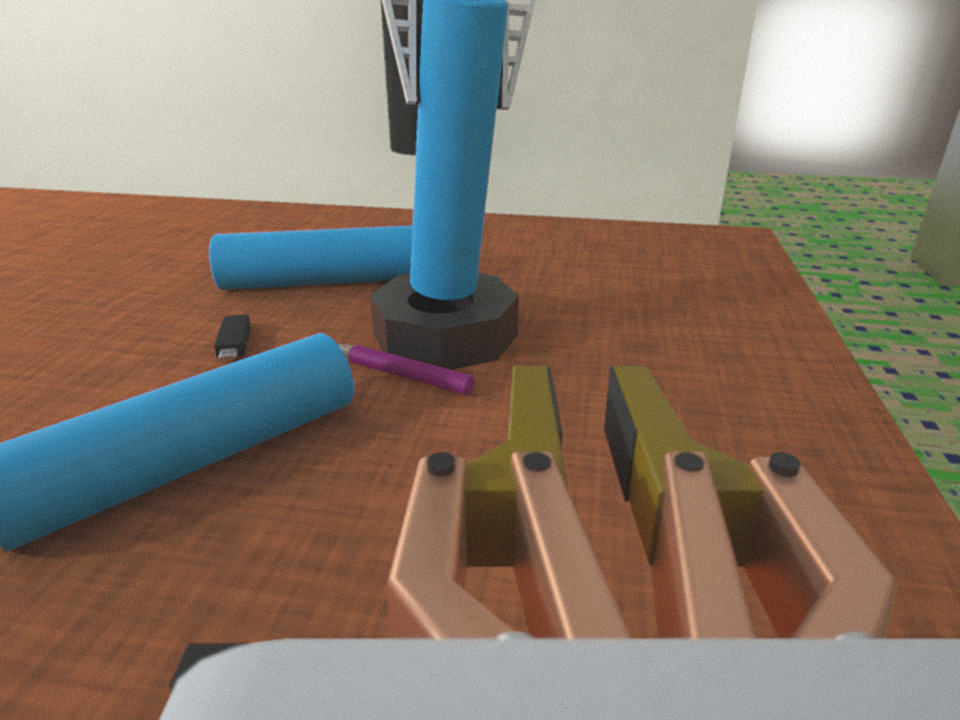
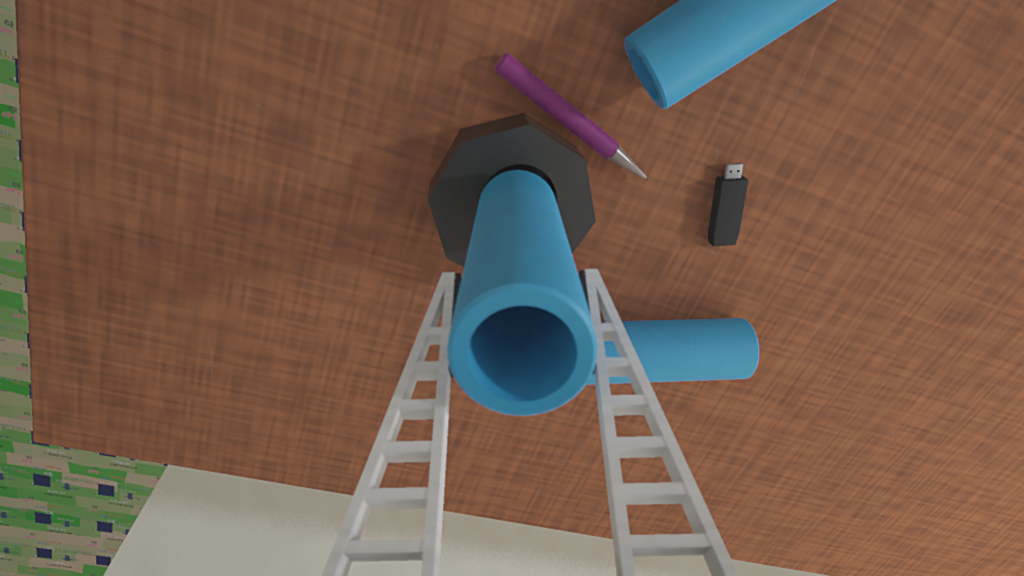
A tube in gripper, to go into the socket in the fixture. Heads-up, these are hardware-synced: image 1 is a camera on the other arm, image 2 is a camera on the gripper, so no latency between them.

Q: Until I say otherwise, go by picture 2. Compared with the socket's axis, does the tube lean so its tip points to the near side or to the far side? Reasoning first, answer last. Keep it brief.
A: If it were straight, the tube would be seen about 22° from end-on
It's seen about 14° from end-on
Its rear end leans 22 - 14 = 8° to the near side, so its tip points to the far side
So: far side
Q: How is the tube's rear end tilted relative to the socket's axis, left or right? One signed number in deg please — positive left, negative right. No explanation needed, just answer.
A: 3
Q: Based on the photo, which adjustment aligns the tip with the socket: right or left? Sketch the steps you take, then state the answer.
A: Tip at (517, 209), socket at (519, 201)
Gap along the axis ≈ 8.7 mm
Pushed straight in, it lands at (515, 201)
Its miss has a component of 3.6 px left
Scale that way ≈ 2.31 px/mm
Offset = 3.6 / 2.31 = 1.6 mm
So: right
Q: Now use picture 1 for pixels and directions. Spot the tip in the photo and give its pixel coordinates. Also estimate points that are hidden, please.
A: (443, 282)
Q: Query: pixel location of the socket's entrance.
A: (440, 299)
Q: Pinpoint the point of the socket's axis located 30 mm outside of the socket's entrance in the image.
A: (438, 241)
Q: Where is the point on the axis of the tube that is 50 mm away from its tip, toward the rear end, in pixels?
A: (451, 184)
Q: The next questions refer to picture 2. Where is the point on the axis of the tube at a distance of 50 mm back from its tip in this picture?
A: (518, 246)
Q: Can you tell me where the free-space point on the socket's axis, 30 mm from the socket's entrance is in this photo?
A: (526, 228)
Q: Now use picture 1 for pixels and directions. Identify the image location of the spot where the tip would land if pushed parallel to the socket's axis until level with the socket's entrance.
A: (444, 299)
